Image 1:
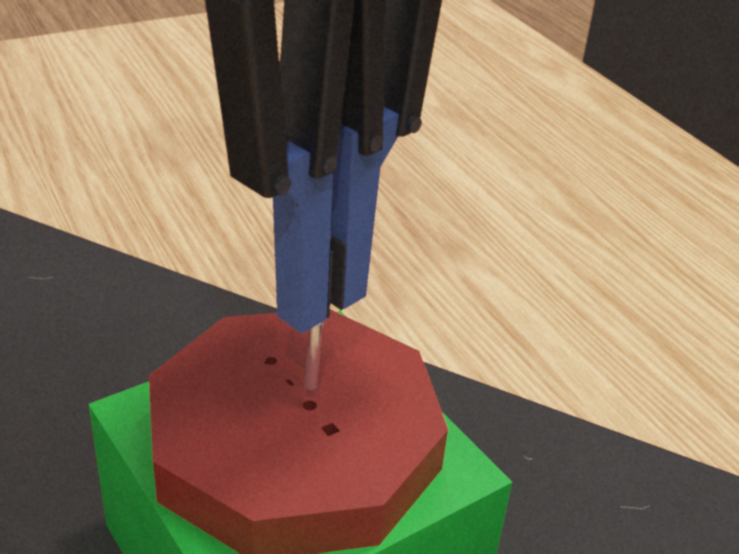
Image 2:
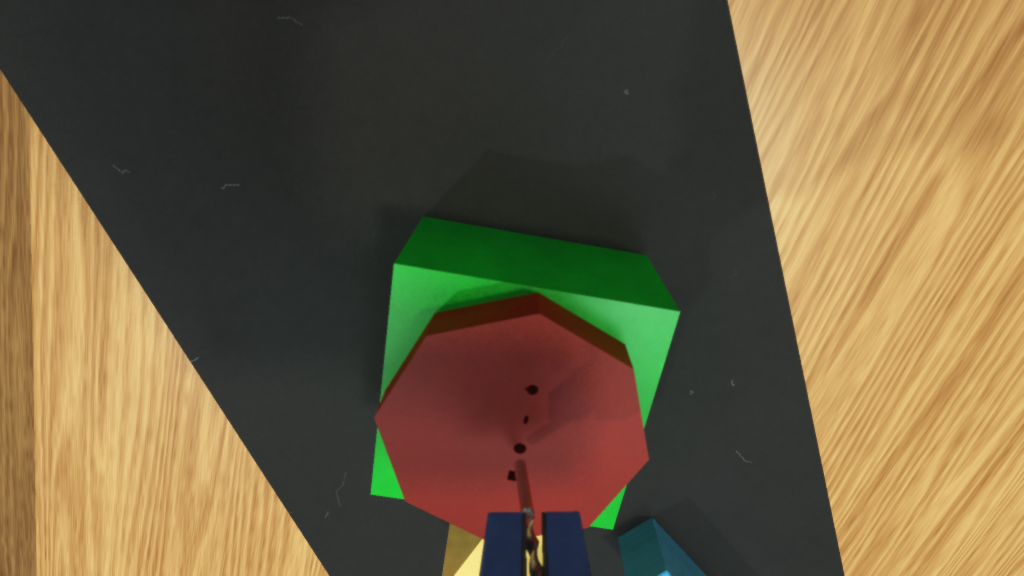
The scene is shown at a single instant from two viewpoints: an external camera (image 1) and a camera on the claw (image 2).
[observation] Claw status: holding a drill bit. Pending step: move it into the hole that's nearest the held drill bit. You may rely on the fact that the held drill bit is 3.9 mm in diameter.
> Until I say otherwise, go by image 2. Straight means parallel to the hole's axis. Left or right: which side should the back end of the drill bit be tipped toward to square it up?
Left

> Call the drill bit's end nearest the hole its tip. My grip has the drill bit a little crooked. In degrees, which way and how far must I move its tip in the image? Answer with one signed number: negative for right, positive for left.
-6°

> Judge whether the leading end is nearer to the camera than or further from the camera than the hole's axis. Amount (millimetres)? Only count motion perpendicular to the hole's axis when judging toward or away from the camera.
0.0 mm

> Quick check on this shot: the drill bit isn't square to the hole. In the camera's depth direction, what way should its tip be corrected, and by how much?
Toward the camera, 3°

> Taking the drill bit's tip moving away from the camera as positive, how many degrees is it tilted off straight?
3°
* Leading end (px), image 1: [310, 386]
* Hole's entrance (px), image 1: [309, 405]
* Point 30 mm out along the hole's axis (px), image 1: [312, 329]
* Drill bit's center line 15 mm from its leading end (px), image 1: [314, 345]
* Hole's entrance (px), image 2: [519, 448]
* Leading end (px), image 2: [519, 463]
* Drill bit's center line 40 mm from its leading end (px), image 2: [534, 556]
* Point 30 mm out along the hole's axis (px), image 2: [519, 512]
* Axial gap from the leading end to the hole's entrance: 7.8 mm
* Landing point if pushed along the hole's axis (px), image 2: [519, 448]
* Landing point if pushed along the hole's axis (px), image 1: [309, 405]
